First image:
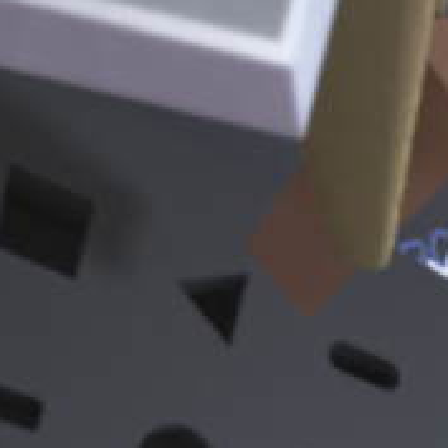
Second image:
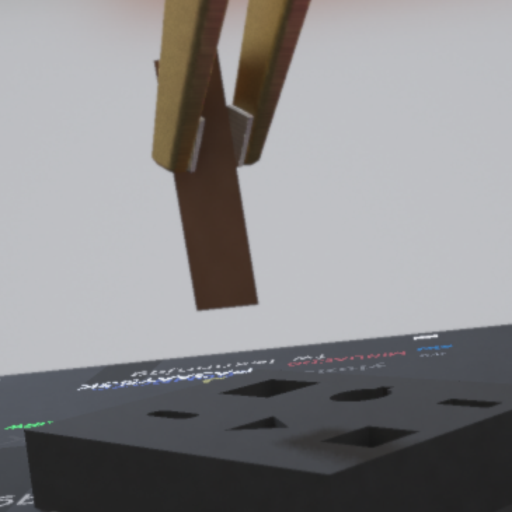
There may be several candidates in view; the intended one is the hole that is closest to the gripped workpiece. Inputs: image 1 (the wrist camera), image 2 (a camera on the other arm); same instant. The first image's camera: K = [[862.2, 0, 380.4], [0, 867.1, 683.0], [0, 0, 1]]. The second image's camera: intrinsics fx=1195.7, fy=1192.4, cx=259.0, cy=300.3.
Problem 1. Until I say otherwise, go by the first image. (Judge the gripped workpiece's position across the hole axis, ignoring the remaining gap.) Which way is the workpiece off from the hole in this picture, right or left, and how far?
Right, 6.5 mm
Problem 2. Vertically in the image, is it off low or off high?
Low
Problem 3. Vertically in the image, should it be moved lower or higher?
Higher
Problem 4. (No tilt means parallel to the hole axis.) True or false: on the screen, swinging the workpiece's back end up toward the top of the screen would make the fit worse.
True
